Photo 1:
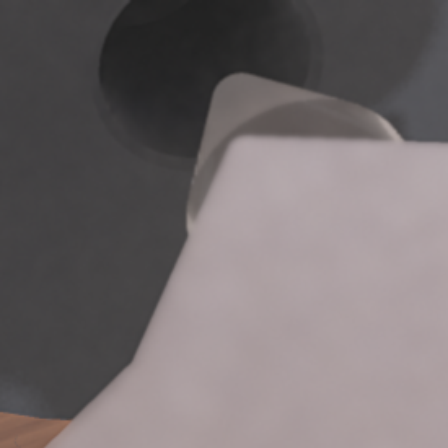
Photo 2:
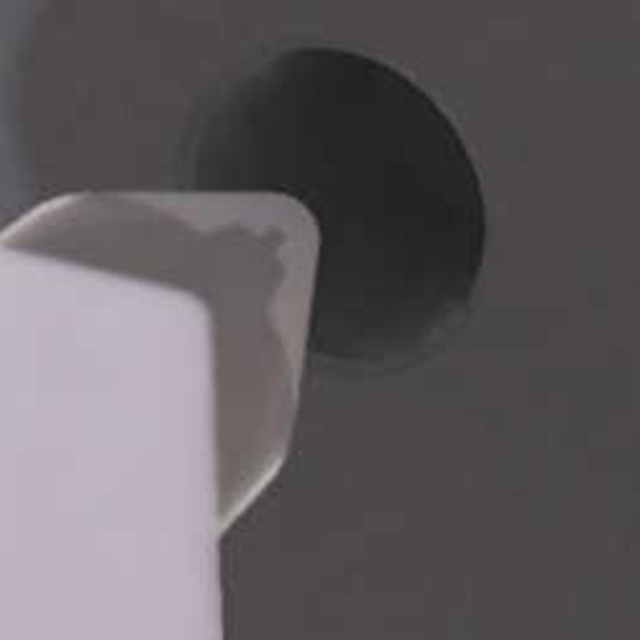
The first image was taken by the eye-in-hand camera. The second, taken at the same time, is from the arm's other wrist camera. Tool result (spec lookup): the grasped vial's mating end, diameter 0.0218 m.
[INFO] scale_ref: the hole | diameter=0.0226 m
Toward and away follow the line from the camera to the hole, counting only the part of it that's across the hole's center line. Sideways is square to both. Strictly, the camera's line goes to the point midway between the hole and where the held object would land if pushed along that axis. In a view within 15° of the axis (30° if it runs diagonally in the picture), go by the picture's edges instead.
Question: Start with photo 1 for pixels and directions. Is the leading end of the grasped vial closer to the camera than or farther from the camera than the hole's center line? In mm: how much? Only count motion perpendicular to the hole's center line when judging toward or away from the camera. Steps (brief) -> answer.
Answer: Photo 1: tip at (239, 97), hole at (212, 72)
Photo 2: tip at (282, 232), hole at (327, 216)
Let g be the gap along the axis, d the offset away from photo 1's camera, and s the offset to the right in photo 1
s ≈ 0.9 mm
In photo 1 it looks 3.4 mm out along the axis: 0.58 g + 0.81 d = 3.4
In photo 2 it looks 3.0 mm out along the axis: 0.56 g - 0.61 d + 0.56 s = 3.0
Solving: g = 5.1 mm, d = 0.6 mm
Answer: Farther, 0.6 mm

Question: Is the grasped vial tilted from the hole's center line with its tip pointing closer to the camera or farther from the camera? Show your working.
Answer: Tip at (239, 97)
10 mm back along its center line: (271, 148)
If it were straight, that would be at (275, 151)
The difference has a component of 4.5 px closer to the camera
At about 8.16 px/mm, that's 4.5 / 8.16 = 0.6 mm
Its back end leans asin(0.6 / 10) = 3° that way, so its tip points farther from the camera
Answer: Farther

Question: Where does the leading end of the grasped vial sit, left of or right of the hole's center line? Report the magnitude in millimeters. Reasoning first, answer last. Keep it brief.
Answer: Tip at (239, 97), hole at (212, 72)
Gap along the axis ≈ 5.1 mm
Pushed straight in, it lands at (222, 71)
Its miss has a component of 8.1 px right
Scale that way ≈ 9.52 px/mm
Offset = 8.1 / 9.52 = 0.9 mm
Answer: Right, 0.9 mm

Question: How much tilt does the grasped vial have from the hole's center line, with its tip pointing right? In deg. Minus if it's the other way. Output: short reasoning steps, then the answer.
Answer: Tip at (239, 97)
10 mm back along its center line: (271, 148)
If it were straight, that would be at (275, 151)
The difference has a component of 2.1 px left
At about 10.18 px/mm, that's 2.1 / 10.18 = 0.2 mm
Its back end leans asin(0.2 / 10) = 1° that way, so its tip points right
Answer: 1
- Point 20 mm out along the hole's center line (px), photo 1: (284, 180)
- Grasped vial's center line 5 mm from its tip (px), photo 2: (247, 263)
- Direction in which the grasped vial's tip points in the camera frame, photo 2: [0.51, -0.55, 0.66]
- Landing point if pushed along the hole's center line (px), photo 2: (317, 206)
